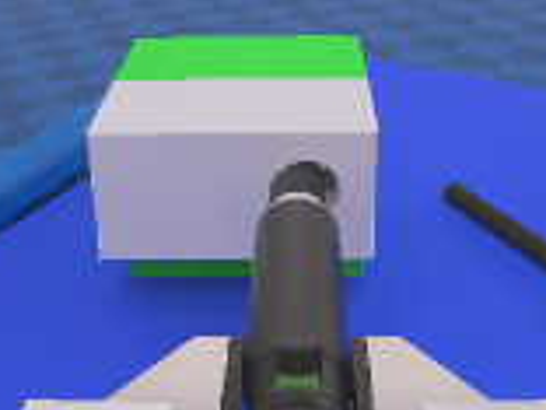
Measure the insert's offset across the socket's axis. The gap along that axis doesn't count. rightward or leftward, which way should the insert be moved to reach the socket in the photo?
rightward
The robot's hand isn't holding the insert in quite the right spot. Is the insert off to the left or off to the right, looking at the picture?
It's off to the left.
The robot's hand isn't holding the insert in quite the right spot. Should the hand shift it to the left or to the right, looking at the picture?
It should shift it to the right.
